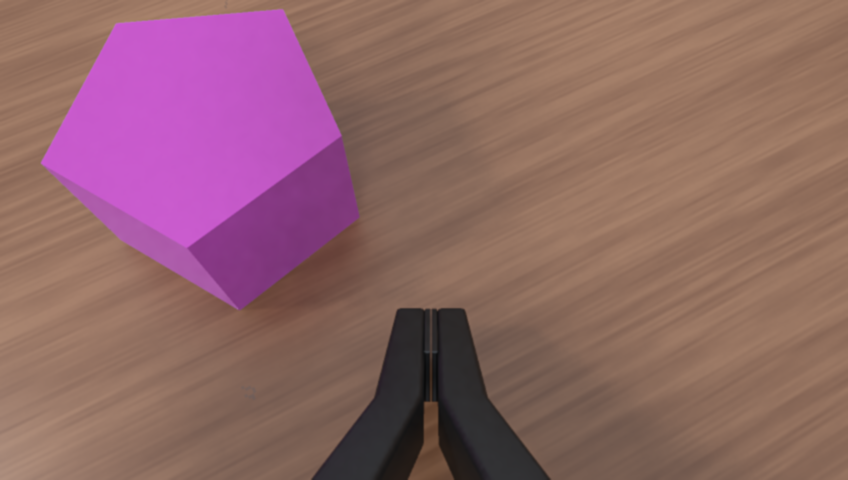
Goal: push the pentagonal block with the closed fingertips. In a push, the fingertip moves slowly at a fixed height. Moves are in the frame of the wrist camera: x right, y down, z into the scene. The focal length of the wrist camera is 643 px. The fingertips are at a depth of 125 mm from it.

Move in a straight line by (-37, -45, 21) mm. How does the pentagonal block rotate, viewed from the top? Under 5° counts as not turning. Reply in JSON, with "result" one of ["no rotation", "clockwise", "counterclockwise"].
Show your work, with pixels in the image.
The push goes from (431, 331) to (266, 118).
In the image, it goes mostly up.
The center of mass is at (220, 157). Projected to the push's height, it's at (228, 170).
The push's line passes right of the center of mass.
Pushing up, right of the center of mass, turns it counterclockwise.
Answer: {"result": "counterclockwise"}
